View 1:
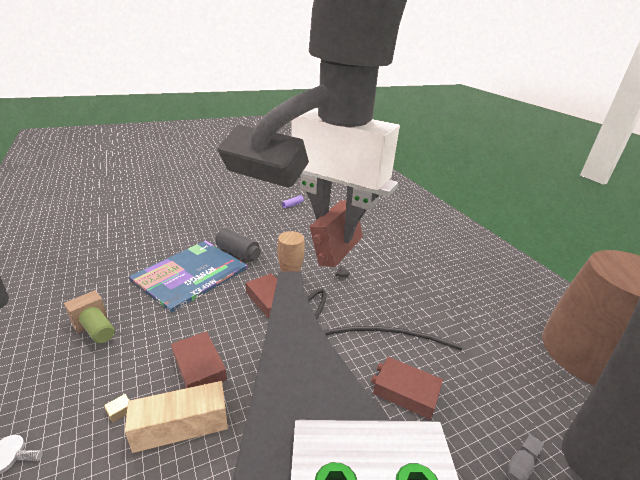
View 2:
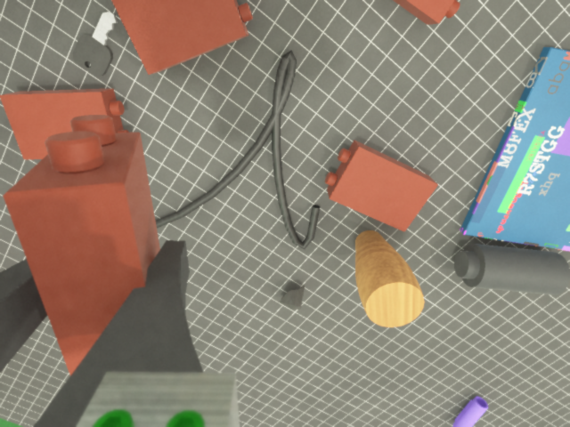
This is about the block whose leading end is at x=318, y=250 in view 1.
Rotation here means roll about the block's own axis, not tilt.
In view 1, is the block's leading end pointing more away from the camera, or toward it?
Toward
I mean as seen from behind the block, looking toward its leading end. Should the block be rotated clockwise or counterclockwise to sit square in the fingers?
Counterclockwise
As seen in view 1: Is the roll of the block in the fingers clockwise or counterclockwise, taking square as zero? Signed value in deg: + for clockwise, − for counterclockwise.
-17
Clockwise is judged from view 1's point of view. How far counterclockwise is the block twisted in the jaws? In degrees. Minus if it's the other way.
17
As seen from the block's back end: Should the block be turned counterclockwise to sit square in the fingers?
Yes
